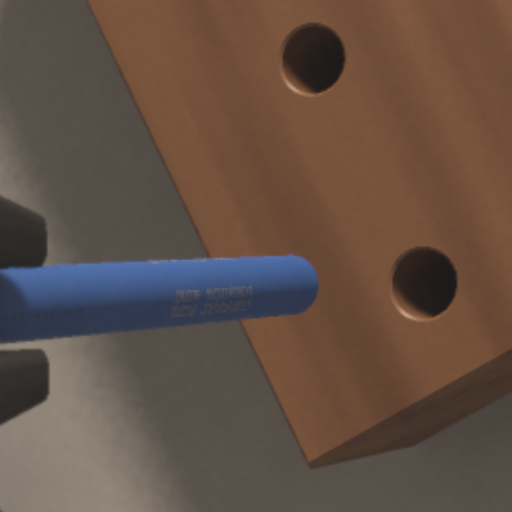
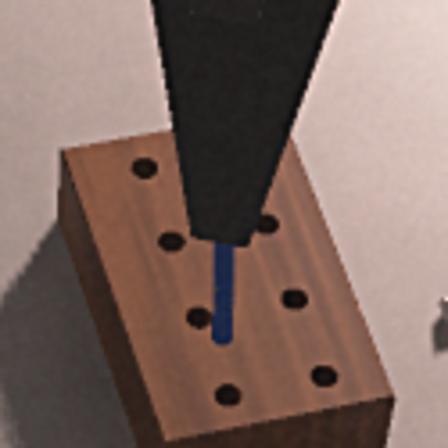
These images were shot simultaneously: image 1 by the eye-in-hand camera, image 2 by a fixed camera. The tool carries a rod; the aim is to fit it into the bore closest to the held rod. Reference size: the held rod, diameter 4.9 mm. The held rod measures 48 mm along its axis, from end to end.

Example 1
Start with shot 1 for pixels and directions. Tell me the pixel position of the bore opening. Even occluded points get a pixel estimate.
[423, 283]
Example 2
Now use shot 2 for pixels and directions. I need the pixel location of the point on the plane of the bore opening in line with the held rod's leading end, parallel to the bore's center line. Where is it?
[215, 392]
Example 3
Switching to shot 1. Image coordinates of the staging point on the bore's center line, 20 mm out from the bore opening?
[321, 284]
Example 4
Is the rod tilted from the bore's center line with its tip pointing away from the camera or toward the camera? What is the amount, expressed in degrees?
3° toward
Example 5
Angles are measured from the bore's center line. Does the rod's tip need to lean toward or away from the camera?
It needs to lean away from the camera.
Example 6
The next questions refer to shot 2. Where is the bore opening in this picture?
[227, 395]
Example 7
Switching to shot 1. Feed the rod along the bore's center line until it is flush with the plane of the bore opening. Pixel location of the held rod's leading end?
[394, 284]
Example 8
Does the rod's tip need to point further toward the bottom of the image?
Yes
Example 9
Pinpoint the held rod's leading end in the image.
[292, 285]
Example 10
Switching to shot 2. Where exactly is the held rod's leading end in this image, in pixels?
[222, 337]
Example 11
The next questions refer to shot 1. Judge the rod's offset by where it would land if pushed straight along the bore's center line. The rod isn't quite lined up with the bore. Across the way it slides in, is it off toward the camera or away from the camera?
away
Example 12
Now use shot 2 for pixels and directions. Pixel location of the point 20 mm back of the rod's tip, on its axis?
[223, 278]
